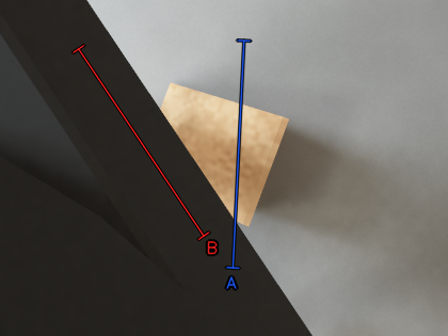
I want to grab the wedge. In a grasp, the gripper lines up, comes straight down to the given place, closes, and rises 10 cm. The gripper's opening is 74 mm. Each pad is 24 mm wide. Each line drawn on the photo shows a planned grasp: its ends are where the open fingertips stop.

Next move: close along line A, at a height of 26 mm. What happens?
It's held firmly, and lifts cleanly.
